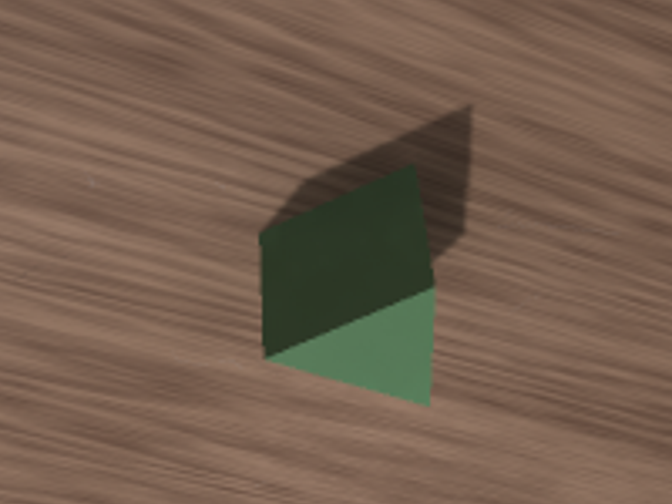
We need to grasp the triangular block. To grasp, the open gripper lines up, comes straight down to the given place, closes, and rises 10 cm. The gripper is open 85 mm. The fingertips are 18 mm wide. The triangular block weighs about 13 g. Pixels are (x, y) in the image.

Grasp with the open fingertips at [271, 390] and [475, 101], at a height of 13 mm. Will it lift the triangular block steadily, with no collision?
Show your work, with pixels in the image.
Way in: clear.
The fingers overlap it by 14 mm from their tips.
Width at the pads: 29 mm
Once gripped, the pads press on it head-on.
Weight: about 13 g
Center of mass: [368, 287], 5 mm horizontally from the middle of where it's gripped
The pads can hold that.
Answer: Yes.
